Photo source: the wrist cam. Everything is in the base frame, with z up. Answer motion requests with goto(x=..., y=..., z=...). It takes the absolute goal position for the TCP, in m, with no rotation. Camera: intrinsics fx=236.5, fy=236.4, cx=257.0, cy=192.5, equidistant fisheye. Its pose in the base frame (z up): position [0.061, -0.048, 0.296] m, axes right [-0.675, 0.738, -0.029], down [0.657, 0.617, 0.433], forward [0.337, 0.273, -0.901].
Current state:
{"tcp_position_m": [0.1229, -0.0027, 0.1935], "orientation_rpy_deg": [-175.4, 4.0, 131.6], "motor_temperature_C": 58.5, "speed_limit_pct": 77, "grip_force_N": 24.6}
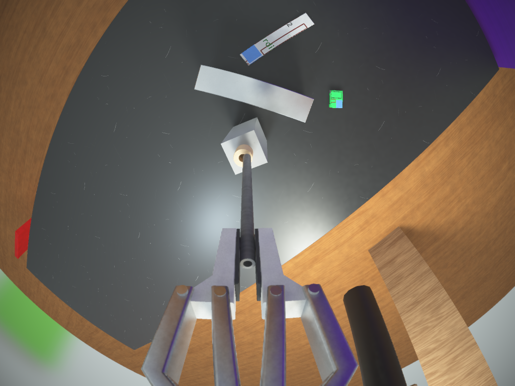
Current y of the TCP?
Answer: -0.0027 m

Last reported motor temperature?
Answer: 58.5 C
